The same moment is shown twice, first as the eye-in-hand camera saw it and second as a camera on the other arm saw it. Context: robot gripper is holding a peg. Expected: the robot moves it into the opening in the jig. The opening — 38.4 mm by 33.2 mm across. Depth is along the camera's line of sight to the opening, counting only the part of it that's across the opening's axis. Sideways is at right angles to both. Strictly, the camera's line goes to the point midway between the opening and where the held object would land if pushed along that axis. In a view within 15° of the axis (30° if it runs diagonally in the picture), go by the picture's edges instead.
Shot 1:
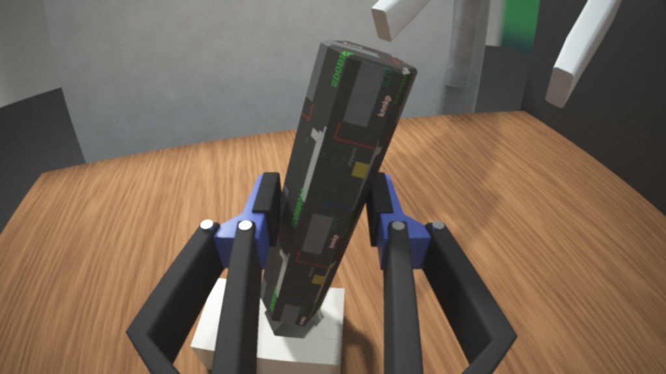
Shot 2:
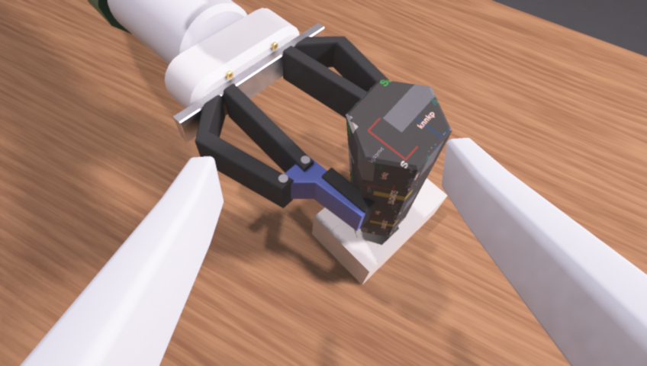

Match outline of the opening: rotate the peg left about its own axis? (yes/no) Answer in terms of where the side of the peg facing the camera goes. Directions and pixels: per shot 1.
yes
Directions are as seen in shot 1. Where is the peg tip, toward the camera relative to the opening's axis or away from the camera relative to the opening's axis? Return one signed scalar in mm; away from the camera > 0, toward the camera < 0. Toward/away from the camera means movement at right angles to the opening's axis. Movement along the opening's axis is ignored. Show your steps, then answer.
Shot 1: tip at (290, 302), opening at (293, 315)
Shot 2: tip at (378, 212), opening at (374, 221)
Let g be the gap along the axis, d the offset away from shot 1's camera, and s the offset to the right in shot 1
s ≈ -1.0 mm
In shot 1 it looks 8.0 mm out along the axis: 0.55 g + 0.83 d = 8.0
In shot 2 it looks 0.5 mm across the axis (right is positive): 1.0 d - 0.09 s = 0.5
Solving: g = 13.9 mm, d = 0.4 mm
=> 0.4
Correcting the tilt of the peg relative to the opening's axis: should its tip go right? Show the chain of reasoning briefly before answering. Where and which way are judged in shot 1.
Tip at (290, 302)
50 mm back along its center line: (308, 244)
If it were straight, that would be at (281, 243)
The difference has a component of 27.6 px right
At about 2.01 px/mm, that's 27.6 / 2.01 = 13.7 mm
Its upper end leans asin(13.7 / 50) = 16° that way, so its tip points left
=> yes
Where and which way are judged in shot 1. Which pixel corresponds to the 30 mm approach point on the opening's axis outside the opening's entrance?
(289, 286)
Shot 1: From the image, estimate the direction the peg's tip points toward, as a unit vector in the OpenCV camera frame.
[-0.27, 0.81, 0.52]
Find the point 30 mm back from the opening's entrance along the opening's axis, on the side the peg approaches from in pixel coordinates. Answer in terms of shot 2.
(382, 202)
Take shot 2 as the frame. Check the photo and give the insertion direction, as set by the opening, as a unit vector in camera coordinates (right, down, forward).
[-0.07, 0.50, 0.86]
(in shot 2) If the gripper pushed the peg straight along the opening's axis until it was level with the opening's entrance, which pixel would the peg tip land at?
(375, 220)
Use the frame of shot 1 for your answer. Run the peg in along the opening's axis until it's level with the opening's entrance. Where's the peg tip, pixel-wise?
(292, 314)
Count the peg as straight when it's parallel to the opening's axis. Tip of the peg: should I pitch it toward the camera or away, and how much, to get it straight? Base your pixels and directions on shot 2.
Toward, 16°
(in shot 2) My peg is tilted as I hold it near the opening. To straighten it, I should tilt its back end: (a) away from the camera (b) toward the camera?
a
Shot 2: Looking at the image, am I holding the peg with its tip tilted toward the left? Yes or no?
No
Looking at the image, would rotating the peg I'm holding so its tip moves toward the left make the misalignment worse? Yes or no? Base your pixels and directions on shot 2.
No
